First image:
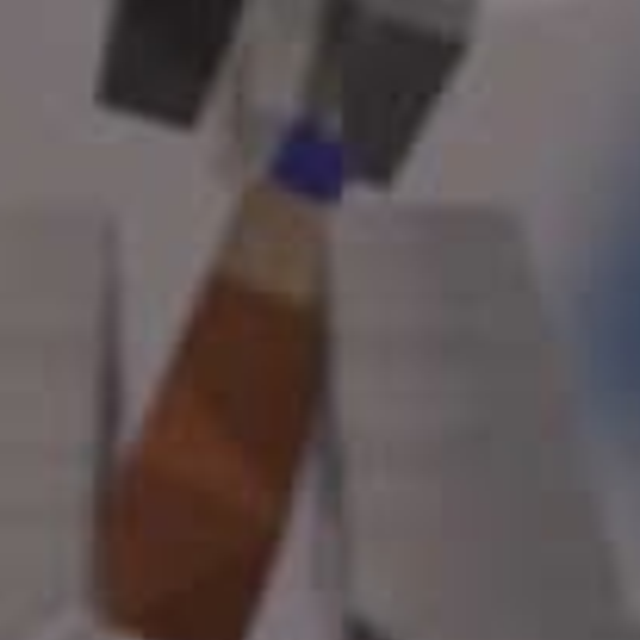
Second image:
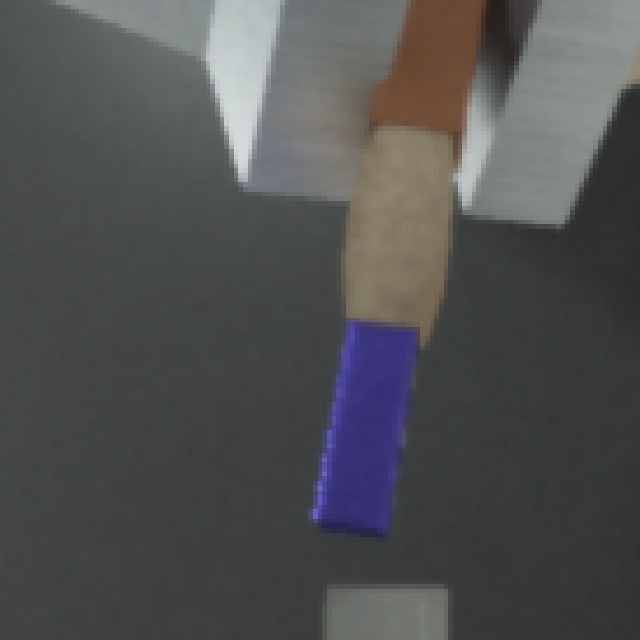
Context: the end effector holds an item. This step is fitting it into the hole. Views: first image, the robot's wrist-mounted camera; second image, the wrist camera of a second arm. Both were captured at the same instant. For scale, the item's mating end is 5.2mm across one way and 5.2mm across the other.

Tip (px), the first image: (311, 167)
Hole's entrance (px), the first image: (271, 147)
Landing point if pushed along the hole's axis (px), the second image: (350, 592)
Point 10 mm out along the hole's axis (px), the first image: (269, 212)
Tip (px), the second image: (351, 530)

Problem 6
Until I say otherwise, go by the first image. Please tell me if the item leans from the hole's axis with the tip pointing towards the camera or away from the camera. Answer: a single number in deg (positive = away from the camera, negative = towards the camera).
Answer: +7.5

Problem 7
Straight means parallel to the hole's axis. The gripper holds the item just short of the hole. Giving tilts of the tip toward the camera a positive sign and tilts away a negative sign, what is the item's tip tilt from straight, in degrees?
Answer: -7.5°

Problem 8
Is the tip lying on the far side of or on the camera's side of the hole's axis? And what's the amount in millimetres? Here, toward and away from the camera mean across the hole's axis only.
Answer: 1 mm to the camera's side
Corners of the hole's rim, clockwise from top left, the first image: (246, 104), (317, 125), (295, 190), (225, 169)
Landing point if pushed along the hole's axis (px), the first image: (310, 140)
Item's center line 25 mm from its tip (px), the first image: (264, 311)
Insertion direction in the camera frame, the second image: [0.00, 0.93, -0.36]

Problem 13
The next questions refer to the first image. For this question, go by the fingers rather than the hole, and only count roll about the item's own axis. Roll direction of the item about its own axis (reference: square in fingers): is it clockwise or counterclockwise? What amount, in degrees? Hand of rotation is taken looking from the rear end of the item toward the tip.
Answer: 18.4 deg clockwise
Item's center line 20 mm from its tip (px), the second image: (395, 272)

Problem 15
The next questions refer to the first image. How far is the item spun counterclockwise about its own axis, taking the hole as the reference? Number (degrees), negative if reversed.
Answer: -1.1
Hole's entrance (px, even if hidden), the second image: (387, 596)

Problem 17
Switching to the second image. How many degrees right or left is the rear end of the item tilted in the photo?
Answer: 8.4° right.

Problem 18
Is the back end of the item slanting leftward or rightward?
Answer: It slants rightward.
